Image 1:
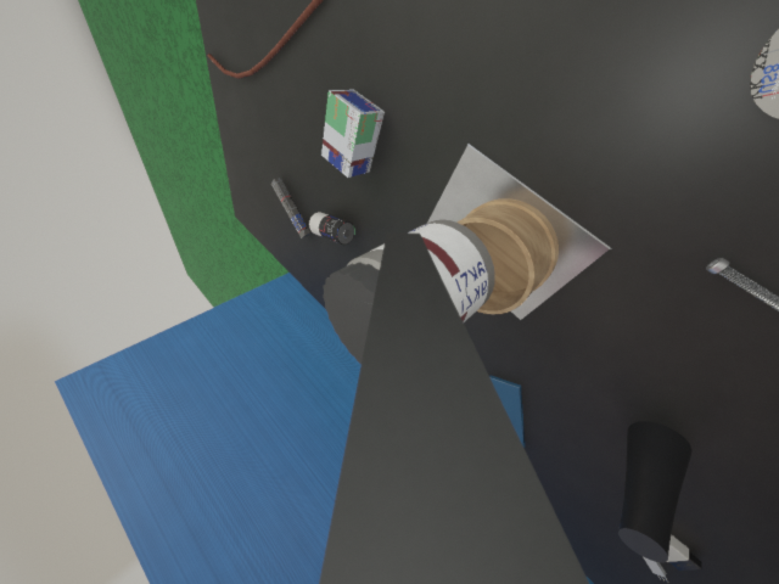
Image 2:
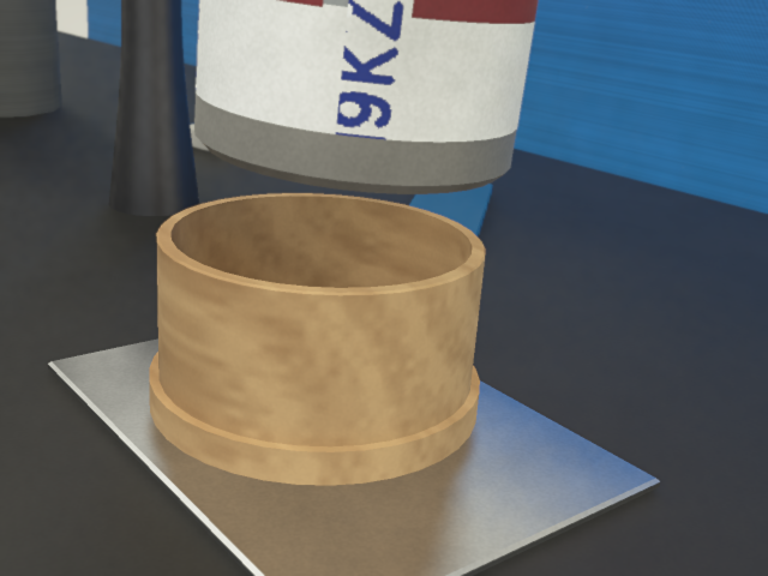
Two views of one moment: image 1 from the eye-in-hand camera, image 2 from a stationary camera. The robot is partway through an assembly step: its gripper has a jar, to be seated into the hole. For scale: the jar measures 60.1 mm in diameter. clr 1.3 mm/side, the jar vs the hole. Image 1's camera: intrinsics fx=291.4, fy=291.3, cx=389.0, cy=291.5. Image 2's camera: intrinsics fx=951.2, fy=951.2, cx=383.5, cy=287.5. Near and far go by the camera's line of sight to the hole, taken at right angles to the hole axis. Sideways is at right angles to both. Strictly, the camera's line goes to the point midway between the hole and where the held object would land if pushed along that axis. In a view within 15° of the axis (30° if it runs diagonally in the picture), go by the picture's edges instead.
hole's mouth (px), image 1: (479, 269)
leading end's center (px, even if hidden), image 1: (450, 266)
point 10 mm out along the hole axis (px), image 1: (471, 275)
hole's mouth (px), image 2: (323, 235)
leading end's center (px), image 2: (353, 152)
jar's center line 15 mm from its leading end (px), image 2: (361, 73)
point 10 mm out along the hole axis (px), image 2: (325, 188)
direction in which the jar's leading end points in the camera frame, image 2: [-0.11, 0.93, 0.35]
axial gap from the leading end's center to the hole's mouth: 20.3 mm
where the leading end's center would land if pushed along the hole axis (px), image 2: (347, 253)
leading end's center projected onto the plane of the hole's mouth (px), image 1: (467, 254)
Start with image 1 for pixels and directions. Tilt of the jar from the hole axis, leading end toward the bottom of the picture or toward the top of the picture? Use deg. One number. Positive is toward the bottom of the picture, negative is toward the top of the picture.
1.5
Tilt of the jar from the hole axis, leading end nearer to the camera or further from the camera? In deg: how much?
2.1° nearer
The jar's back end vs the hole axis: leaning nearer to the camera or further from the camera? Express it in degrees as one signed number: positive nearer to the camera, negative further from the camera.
-2.1
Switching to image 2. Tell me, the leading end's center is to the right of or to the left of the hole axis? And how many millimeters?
5.1 mm right
